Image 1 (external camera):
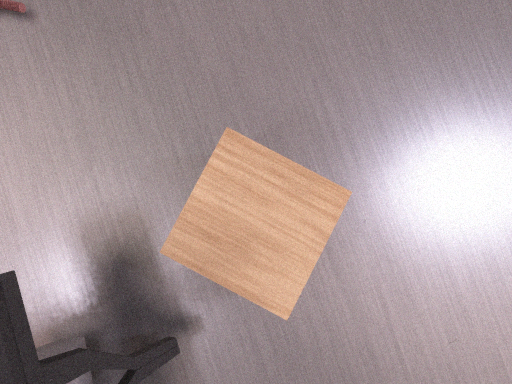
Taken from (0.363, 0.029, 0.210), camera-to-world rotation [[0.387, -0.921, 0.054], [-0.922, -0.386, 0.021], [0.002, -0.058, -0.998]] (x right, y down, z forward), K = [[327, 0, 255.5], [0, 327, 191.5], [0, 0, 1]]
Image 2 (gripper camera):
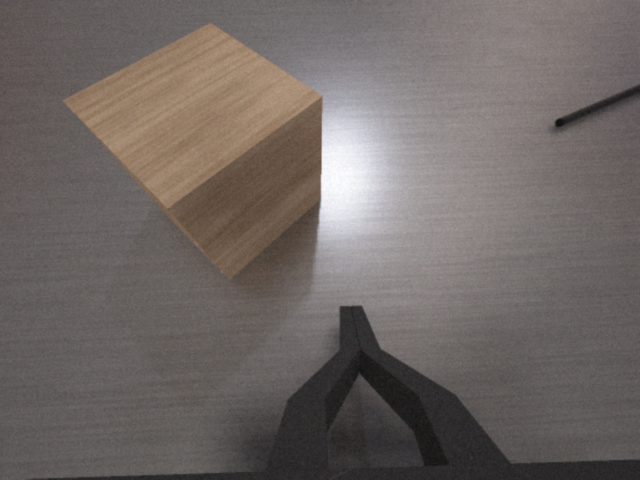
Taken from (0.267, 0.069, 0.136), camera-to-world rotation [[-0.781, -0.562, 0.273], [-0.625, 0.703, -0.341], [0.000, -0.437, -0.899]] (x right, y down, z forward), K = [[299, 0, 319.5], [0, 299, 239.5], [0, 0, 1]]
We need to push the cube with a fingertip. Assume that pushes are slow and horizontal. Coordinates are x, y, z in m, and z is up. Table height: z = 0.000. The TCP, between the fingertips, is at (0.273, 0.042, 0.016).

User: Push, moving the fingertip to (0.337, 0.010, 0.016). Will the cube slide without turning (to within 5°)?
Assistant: No
